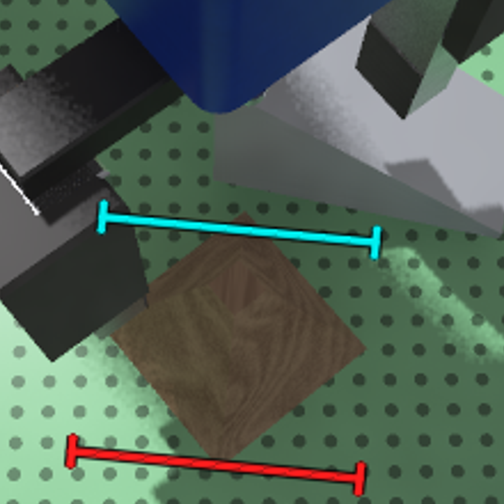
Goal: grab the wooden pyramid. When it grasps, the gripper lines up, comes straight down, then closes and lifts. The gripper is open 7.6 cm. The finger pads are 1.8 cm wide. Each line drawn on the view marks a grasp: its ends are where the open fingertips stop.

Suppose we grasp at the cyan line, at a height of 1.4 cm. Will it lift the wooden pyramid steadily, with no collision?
No.
